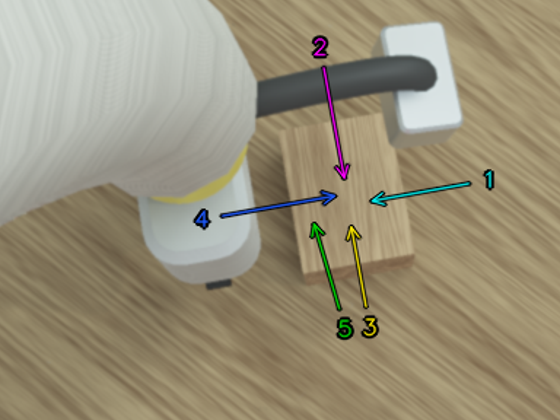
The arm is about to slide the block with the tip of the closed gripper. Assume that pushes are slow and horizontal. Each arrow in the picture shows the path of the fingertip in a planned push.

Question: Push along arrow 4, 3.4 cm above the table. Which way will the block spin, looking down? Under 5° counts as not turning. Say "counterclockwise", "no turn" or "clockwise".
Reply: no turn
